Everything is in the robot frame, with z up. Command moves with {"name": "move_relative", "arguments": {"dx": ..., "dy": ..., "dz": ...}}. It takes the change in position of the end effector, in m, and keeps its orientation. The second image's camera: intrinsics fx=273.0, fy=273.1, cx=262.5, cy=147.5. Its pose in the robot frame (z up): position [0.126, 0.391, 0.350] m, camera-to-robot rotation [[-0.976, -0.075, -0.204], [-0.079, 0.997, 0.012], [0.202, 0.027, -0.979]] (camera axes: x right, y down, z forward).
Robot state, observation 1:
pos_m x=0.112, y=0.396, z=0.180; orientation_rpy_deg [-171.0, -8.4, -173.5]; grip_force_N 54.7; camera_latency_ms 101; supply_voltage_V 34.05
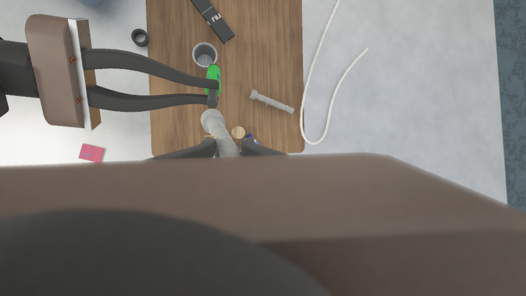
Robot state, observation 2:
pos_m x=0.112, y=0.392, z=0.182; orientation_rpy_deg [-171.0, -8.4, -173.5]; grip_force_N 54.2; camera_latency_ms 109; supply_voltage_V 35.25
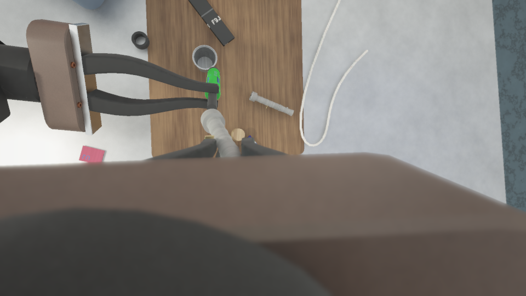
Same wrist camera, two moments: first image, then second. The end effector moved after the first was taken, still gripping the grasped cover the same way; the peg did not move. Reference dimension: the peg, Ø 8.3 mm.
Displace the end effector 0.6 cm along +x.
{"name": "move_relative", "arguments": {"dx": 0.006, "dy": 0.000, "dz": 0.000}}
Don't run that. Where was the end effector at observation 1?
x=0.112, y=0.396, z=0.180
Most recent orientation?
[-171.0, -8.4, -173.5]
